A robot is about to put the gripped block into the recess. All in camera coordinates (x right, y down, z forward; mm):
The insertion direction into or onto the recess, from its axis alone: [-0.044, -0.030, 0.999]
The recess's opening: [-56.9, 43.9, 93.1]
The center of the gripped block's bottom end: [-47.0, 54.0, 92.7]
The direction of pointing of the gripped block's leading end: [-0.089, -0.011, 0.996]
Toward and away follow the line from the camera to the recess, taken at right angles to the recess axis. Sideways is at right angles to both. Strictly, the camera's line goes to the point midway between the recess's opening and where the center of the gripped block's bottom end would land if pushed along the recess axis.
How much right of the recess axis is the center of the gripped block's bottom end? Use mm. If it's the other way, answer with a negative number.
14.1
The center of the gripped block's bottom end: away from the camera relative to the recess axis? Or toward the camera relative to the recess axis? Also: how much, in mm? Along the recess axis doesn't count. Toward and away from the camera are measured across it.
0.7 mm away
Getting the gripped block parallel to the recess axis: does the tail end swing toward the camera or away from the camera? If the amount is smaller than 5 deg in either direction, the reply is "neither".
neither
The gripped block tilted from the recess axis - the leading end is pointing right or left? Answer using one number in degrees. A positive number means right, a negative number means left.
-1
